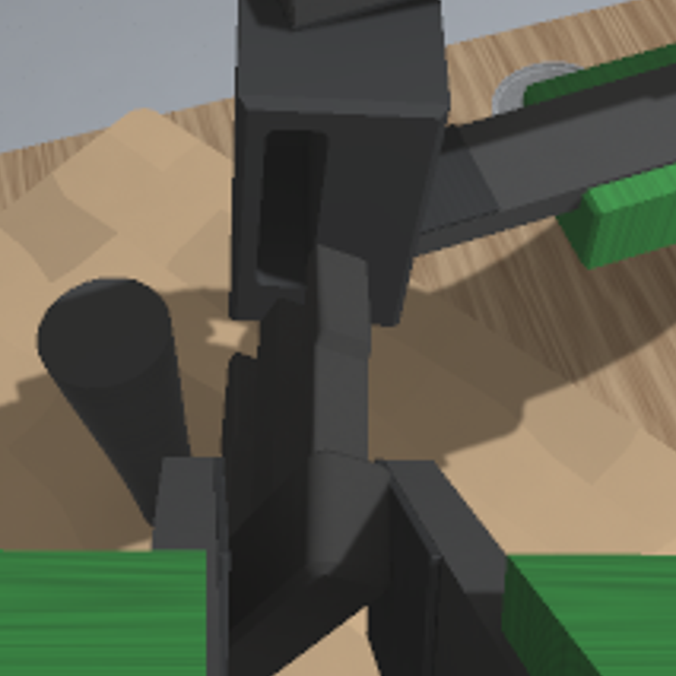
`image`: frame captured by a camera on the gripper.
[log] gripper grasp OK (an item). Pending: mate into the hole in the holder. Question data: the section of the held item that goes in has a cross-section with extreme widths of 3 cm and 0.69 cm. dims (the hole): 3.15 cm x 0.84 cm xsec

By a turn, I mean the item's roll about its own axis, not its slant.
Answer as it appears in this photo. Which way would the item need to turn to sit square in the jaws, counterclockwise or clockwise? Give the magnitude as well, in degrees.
Counterclockwise, 22 deg
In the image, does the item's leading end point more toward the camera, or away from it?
Away
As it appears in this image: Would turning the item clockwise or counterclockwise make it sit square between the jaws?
Counterclockwise
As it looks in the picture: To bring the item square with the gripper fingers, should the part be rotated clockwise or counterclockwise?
Counterclockwise
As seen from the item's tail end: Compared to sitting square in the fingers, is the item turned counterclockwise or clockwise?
Clockwise
